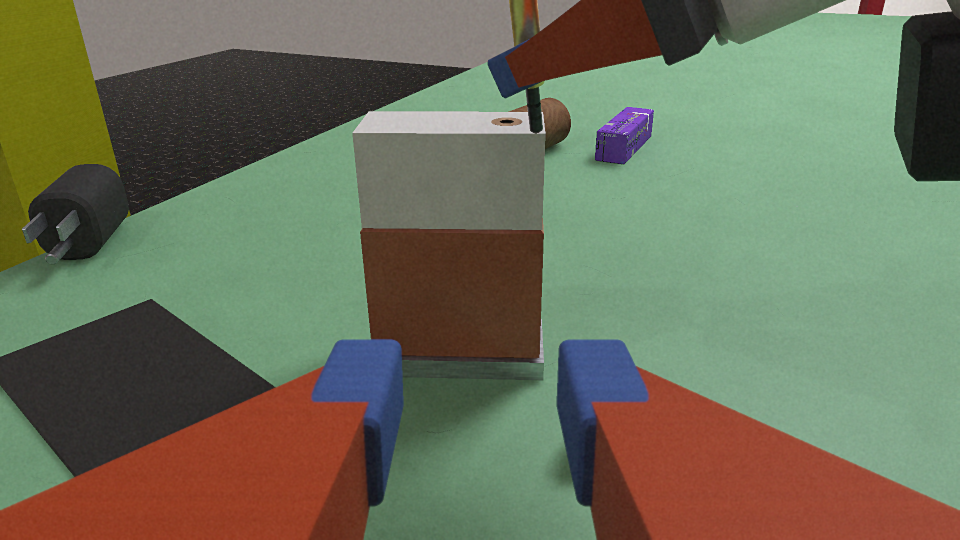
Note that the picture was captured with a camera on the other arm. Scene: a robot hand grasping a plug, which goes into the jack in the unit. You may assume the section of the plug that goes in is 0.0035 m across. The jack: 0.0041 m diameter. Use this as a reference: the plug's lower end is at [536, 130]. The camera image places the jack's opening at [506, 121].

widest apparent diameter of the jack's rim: 14 px
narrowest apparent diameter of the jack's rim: 4 px
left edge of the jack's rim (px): [499, 121]
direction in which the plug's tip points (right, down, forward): [0.14, 0.73, 0.66]
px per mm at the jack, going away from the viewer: 0.9
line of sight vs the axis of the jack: 75°
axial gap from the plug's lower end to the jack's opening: 2 mm
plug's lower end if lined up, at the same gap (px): [506, 116]
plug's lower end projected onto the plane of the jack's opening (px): [536, 137]
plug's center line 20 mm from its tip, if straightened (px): [538, 52]
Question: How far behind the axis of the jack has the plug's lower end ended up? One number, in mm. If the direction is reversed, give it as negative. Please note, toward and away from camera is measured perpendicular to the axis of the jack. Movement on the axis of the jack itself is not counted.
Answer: -15
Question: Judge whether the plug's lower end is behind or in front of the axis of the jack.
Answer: in front
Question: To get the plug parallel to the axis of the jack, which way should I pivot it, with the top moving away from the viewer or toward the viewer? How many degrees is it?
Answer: 15° away
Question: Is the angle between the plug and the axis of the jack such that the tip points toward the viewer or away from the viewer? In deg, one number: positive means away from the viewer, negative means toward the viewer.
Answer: 15
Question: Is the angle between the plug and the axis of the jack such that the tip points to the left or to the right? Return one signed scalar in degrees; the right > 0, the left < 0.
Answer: 7
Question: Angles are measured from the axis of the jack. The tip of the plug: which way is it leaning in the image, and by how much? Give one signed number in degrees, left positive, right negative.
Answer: -7°
